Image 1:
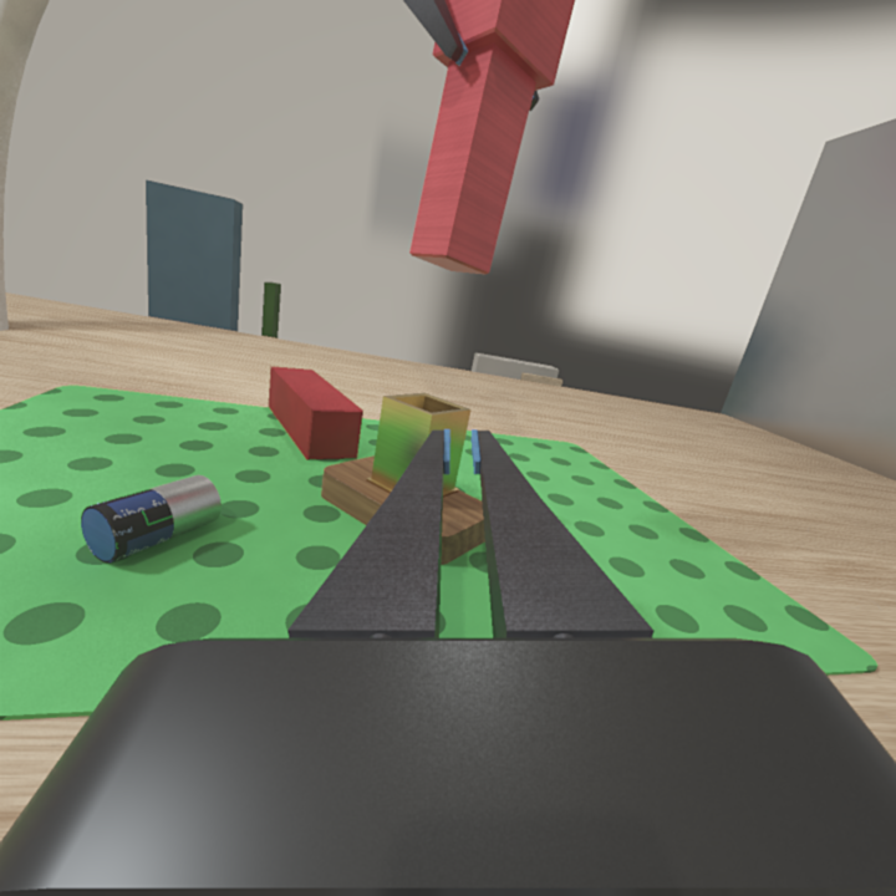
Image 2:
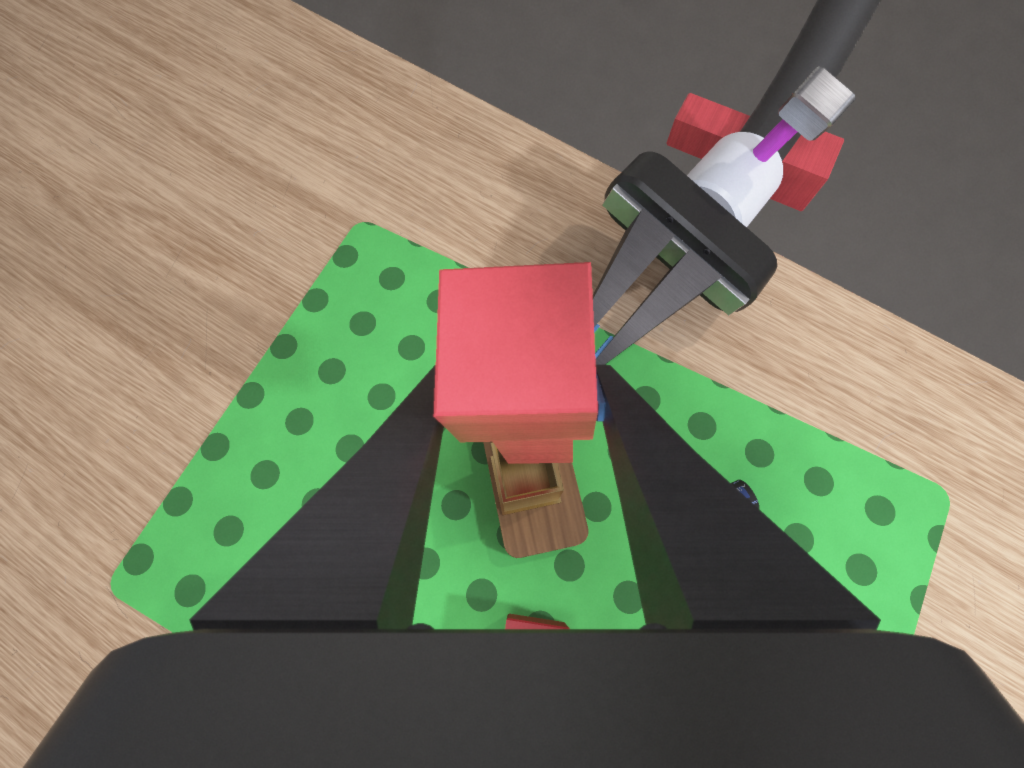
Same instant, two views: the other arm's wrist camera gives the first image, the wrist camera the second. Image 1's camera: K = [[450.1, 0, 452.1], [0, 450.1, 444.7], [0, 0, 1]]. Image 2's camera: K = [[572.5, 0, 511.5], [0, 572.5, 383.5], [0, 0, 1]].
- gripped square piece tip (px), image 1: x=448, y=265
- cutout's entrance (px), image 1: x=428, y=402
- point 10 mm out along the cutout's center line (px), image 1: x=430, y=386
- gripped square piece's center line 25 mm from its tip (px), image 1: x=460, y=215
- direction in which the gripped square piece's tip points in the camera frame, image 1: [-0.24, 0.94, 0.23]
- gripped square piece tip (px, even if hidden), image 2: x=540, y=432
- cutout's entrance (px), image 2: x=526, y=466
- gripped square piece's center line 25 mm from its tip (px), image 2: x=537, y=420
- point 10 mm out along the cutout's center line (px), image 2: x=527, y=463
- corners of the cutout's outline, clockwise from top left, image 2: x=496, y=446, x=545, y=436, x=557, y=485, x=507, y=496
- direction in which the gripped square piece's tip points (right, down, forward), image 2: [0.10, 0.28, 0.95]
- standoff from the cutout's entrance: 77.4 mm
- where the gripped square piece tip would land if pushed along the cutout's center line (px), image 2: x=535, y=460
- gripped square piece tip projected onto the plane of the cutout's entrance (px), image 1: x=424, y=404
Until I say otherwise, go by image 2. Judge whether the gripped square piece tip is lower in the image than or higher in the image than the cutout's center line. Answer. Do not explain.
higher
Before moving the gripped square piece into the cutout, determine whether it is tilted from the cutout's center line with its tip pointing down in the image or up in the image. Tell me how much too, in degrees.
1 deg up
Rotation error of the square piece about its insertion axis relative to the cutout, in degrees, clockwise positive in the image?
+12
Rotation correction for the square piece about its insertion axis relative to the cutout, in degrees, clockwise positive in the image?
-12
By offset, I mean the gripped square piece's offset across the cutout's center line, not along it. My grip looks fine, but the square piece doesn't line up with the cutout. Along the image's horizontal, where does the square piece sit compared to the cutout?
To the right of it.
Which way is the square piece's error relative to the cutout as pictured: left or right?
Right
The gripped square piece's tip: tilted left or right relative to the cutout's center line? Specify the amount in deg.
5 deg right
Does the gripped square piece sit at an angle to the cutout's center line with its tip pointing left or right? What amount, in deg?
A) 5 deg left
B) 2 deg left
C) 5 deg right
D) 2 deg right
C
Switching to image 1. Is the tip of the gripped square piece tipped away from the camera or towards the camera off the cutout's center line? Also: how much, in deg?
5 deg towards
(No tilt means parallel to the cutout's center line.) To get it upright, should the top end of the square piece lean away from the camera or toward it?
toward
